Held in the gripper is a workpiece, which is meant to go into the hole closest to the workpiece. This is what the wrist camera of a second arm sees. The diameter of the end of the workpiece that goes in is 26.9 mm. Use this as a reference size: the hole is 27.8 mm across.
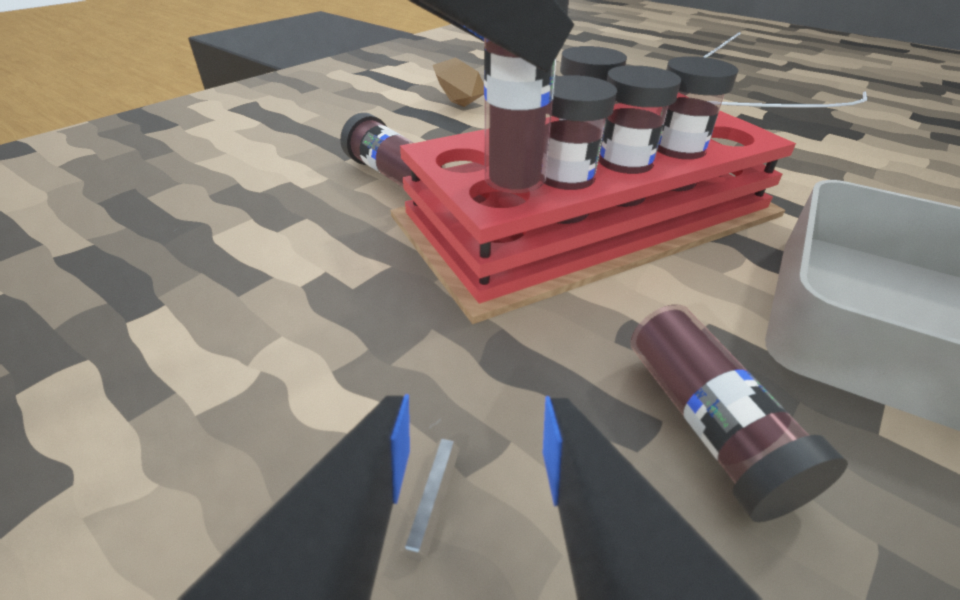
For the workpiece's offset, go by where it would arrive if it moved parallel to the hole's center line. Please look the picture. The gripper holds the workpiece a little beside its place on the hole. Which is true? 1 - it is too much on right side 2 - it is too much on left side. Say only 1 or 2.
1
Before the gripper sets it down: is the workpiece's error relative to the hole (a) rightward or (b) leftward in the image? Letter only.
a
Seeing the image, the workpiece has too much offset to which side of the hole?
The right
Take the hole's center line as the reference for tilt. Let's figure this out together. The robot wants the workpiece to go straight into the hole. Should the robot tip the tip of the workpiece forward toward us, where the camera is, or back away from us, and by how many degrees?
Forward toward us, 2 degrees.
